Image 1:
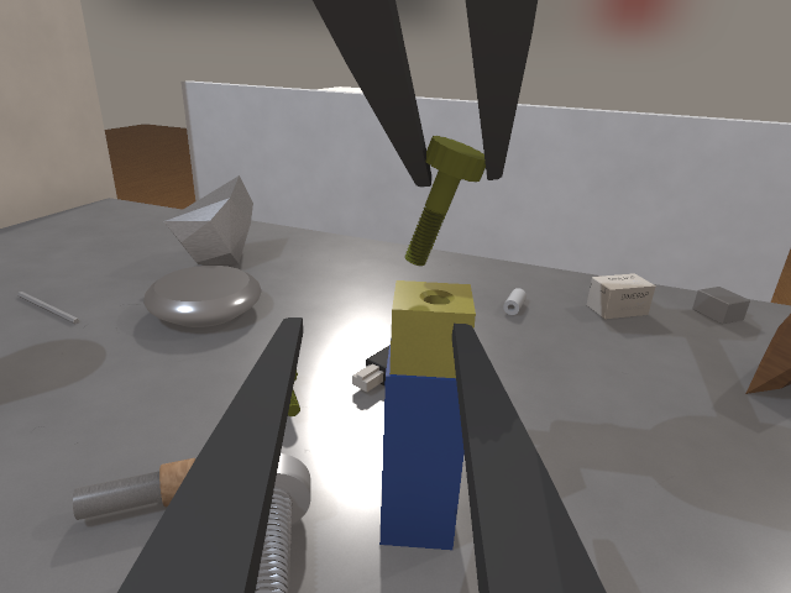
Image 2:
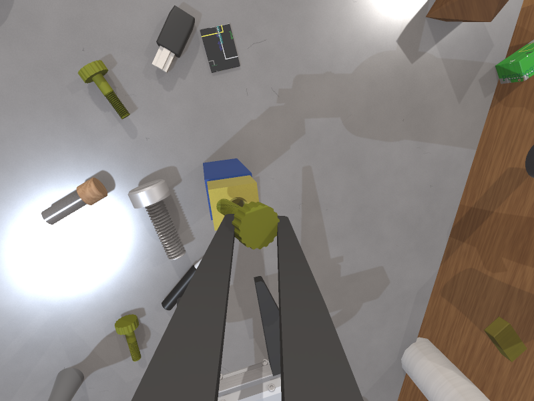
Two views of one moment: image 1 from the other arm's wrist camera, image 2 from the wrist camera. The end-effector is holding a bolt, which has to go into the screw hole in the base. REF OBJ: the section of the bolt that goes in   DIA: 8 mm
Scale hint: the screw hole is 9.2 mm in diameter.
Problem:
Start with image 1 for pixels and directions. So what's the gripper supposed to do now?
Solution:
Tilt the bolt's tail end 18° to the left, pivoting on its tip. Shift the bolt 8 mm to the right and 5 mm nearer to the camera. Then guide it straight in.
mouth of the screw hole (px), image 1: [437, 297]
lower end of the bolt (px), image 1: [414, 260]
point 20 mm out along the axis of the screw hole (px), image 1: [441, 241]
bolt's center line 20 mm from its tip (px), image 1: [436, 208]
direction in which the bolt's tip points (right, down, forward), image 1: [-0.33, 0.83, 0.44]
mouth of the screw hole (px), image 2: [237, 207]
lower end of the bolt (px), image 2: [223, 205]
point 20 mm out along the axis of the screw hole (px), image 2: [242, 217]
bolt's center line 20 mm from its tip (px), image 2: [239, 215]
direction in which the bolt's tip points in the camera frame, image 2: [-0.49, -0.21, 0.85]
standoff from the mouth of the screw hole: 11 mm
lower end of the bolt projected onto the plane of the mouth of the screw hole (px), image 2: [221, 200]
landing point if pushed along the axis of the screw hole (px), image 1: [413, 289]
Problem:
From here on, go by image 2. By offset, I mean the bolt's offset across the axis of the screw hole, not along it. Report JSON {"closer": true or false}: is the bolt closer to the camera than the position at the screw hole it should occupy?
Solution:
{"closer": true}
